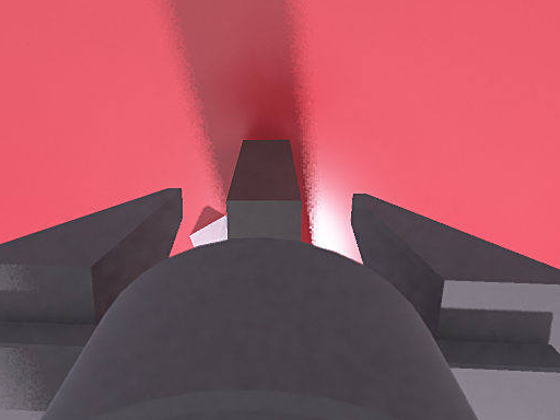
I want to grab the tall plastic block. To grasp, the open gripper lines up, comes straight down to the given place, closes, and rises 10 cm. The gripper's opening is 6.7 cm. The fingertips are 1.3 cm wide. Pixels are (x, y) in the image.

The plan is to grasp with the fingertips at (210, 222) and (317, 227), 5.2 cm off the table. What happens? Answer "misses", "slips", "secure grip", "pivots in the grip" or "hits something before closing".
secure grip
